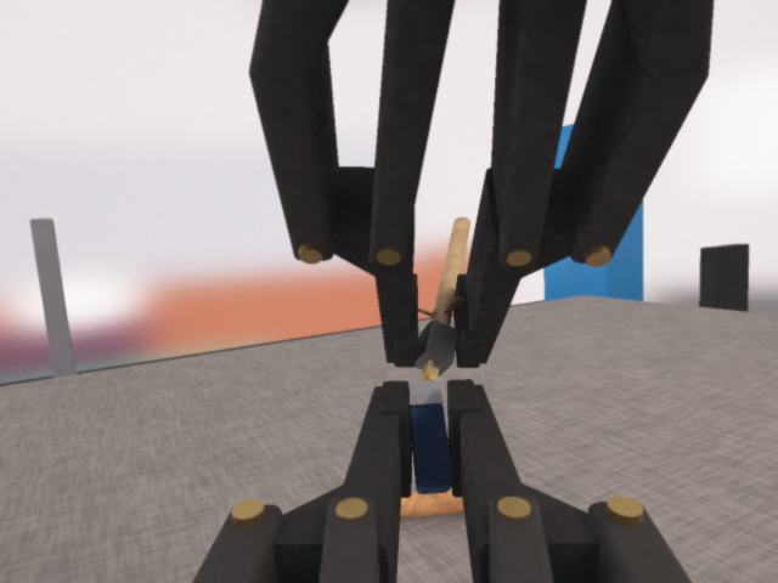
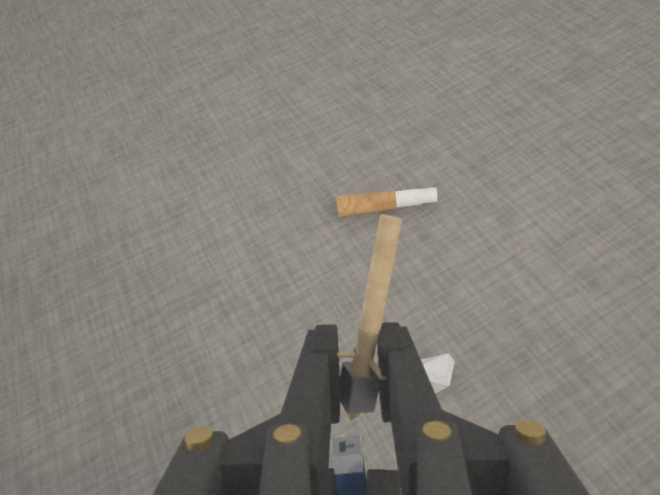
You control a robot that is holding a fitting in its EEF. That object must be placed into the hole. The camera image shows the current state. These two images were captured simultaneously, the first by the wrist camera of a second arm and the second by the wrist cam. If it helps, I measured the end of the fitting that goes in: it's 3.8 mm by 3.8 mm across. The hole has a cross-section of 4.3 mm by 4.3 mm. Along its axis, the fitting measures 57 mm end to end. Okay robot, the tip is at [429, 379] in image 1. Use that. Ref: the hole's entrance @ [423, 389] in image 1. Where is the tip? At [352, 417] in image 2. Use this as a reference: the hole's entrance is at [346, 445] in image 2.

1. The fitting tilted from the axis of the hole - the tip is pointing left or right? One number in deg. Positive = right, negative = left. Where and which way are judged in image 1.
-17
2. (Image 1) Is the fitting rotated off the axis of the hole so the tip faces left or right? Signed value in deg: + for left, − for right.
17
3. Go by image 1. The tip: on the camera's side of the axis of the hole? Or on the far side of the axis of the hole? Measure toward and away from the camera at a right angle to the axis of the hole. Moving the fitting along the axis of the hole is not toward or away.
far side
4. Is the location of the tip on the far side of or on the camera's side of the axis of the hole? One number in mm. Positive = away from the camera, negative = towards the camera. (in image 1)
5
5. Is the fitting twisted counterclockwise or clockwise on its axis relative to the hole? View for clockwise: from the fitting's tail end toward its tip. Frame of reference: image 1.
counterclockwise
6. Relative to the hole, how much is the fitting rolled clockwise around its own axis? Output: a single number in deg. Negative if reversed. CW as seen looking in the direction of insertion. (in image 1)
-20
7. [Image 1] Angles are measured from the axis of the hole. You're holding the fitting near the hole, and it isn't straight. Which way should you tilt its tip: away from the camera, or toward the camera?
away
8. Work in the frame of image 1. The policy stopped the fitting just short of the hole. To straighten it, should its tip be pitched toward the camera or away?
Its tip should be pitched away from the camera.
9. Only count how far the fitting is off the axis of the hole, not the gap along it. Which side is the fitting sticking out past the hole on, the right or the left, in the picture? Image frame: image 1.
right
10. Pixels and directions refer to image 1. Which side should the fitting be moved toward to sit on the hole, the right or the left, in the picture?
left
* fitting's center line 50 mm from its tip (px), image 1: [458, 239]
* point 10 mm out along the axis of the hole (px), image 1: [418, 353]
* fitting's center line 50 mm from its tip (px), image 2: [385, 244]
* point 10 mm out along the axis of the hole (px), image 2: [341, 413]
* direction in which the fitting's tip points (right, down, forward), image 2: [-0.16, 0.96, 0.24]
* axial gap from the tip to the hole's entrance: 5 mm
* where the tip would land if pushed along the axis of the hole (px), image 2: [354, 432]
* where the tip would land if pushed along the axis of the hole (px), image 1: [431, 397]
